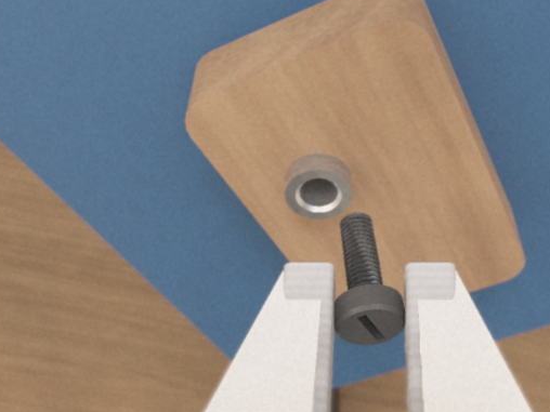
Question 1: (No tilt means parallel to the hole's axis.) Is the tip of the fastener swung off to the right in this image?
No.
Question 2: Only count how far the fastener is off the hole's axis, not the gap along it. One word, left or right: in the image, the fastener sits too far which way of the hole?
right
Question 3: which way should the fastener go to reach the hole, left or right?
left
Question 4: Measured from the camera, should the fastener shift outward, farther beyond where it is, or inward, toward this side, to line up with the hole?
Outward
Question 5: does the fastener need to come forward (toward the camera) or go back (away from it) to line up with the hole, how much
back, 3.1 mm
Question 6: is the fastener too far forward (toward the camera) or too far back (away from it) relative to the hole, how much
too far forward, 3.1 mm
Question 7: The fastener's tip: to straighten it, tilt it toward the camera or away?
Away, by 4.2°.
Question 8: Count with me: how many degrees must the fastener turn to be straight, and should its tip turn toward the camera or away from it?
4.2 degrees, away from the camera.
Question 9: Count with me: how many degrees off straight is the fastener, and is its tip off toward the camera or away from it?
4.2 degrees, toward the camera.
